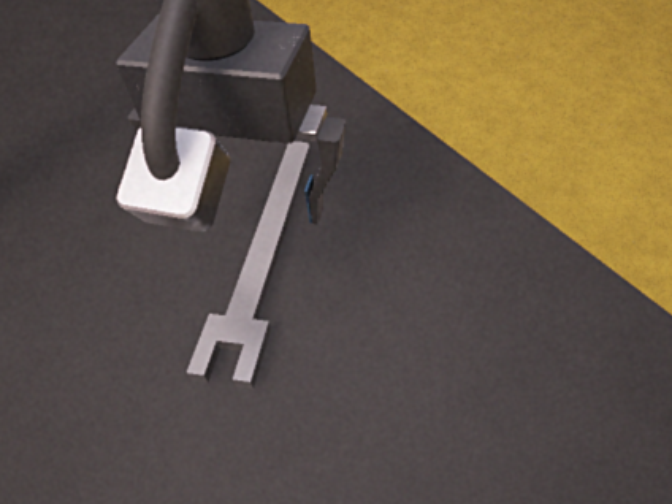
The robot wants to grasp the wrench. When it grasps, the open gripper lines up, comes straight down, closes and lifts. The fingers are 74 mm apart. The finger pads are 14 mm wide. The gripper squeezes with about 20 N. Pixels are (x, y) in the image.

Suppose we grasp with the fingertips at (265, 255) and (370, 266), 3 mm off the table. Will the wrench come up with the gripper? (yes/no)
no
